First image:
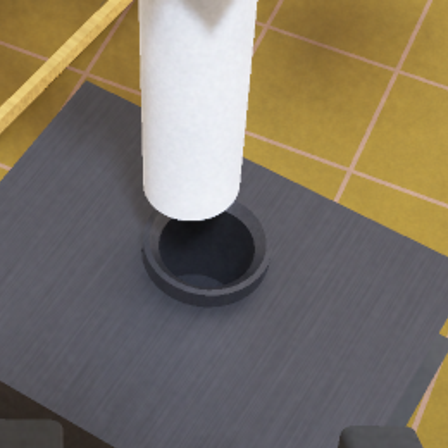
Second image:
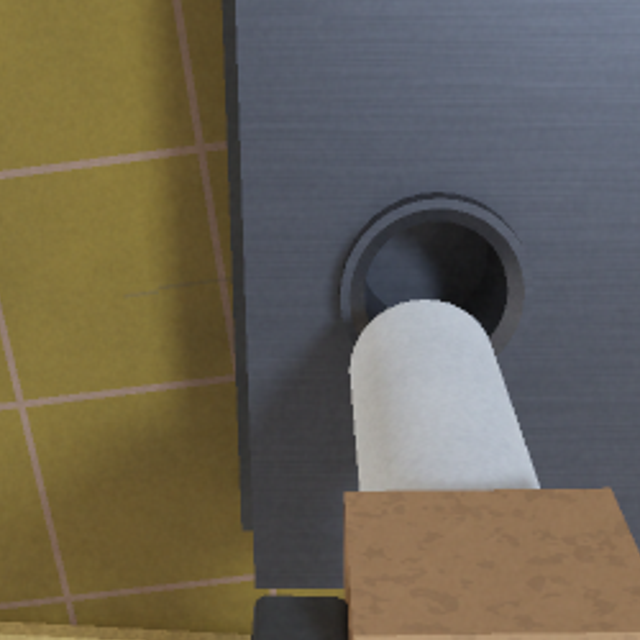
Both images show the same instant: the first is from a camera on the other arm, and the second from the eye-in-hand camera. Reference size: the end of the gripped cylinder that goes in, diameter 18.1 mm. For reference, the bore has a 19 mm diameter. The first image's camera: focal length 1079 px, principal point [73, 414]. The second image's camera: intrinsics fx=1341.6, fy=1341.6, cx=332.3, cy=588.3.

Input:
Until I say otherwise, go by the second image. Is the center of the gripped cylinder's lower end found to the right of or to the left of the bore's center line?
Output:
left
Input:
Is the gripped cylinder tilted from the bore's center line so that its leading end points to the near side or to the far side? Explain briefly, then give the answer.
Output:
Leading end at [422, 369]
50 mm back along its center line: [463, 567]
If it were straight, that would be at [456, 532]
The difference has a component of 36.8 px to the far side
At about 9.74 px/mm, that's 36.8 / 9.74 = 3.8 mm
Its back end leans asin(3.8 / 50) = 4° that way, so its leading end points to the near side
Answer: near side
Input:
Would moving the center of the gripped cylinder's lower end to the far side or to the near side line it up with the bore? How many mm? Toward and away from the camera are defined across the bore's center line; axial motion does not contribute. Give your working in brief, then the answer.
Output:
The second image: leading end at [422, 369], bore at [436, 297]
The first image: leading end at [191, 182], bore at [207, 240]
Let g be the gap along the axis, d the offset away from the second image's camera, and s the offset to the right in the second image
s ≈ -4.0 mm
In the second image it looks 7.9 mm out along the axis: 0.26 g + 0.97 d + 0.04 s = 7.9
In the first image it looks 10.2 mm out along the axis: 0.59 g + 0.09 d - 0.8 s = 10.2
Solving: g = 11.0 mm, d = 5.3 mm
Answer: near side, 5.3 mm
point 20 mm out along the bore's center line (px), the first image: [219, 174]
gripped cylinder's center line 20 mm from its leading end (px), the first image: [194, 106]
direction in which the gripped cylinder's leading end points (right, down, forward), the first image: [0.07, 0.47, 0.88]
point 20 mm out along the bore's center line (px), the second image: [449, 340]
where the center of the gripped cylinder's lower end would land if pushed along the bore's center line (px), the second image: [416, 345]
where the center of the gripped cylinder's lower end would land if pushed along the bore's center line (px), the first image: [186, 217]
